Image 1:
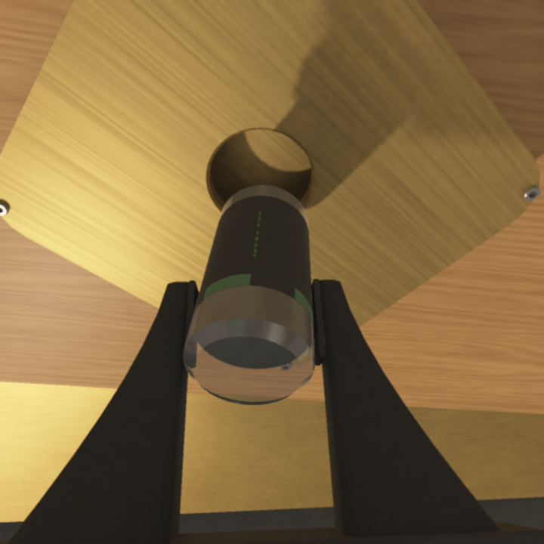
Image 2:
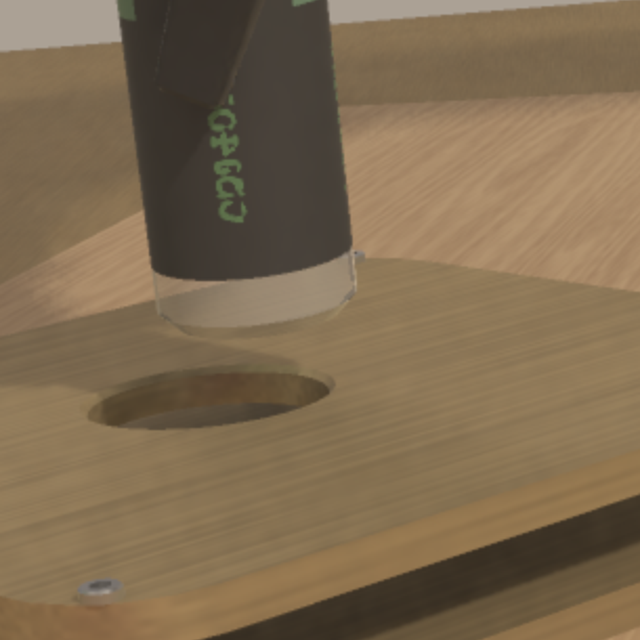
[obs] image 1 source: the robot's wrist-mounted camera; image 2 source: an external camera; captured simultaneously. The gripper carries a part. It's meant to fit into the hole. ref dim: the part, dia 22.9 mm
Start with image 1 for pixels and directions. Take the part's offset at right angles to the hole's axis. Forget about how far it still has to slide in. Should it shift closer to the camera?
Yes
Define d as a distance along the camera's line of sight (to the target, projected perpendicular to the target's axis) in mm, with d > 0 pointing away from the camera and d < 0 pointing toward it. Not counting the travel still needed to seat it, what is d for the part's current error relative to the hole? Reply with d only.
6.7
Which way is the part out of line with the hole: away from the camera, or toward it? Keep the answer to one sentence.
It is out of line away from the camera.
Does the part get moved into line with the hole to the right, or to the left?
left
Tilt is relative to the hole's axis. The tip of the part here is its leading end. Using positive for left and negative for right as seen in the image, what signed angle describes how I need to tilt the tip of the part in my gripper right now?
3.2°
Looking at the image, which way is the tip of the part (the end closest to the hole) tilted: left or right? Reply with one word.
right
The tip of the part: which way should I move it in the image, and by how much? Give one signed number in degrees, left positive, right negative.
3.2°
